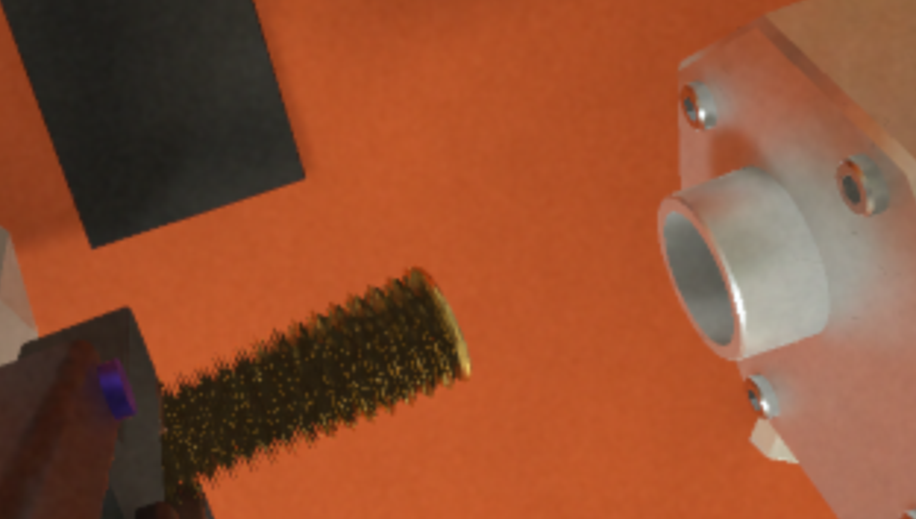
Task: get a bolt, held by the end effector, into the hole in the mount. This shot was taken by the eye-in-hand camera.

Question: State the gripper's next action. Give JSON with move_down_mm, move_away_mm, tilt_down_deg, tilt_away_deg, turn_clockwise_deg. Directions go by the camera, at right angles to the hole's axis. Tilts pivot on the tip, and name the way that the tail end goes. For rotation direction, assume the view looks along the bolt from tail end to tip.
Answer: {"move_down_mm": 5.2, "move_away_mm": 2.3, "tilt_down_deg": -4, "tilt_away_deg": 4, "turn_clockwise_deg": 0}
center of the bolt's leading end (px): (444, 321)
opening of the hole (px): (697, 278)
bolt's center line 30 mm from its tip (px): (218, 420)
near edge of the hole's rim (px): (720, 272)
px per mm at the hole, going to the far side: 2.7
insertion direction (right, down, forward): [0.93, -0.34, -0.10]
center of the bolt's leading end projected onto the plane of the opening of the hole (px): (686, 236)
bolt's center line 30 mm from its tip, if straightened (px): (212, 403)
